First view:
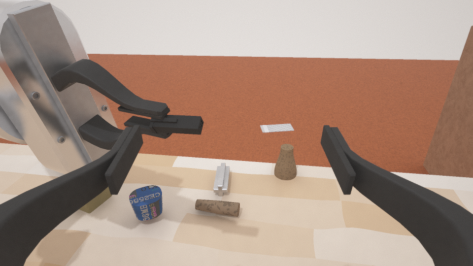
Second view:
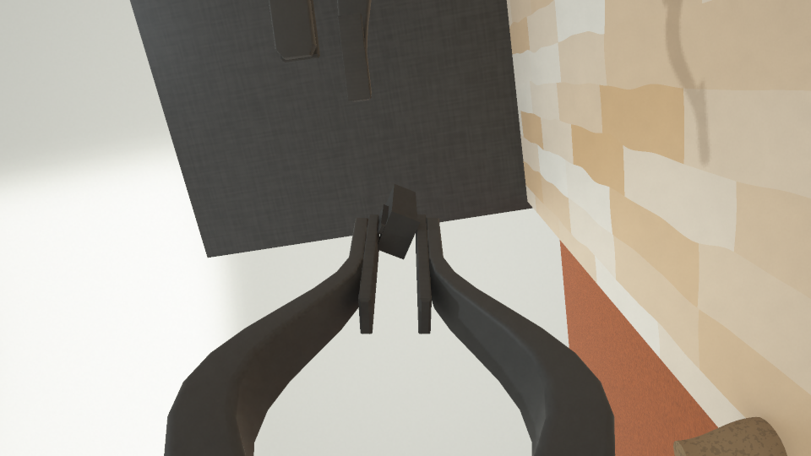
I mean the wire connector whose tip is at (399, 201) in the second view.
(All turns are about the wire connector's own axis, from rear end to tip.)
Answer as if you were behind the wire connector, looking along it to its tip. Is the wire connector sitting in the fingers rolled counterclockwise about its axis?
no
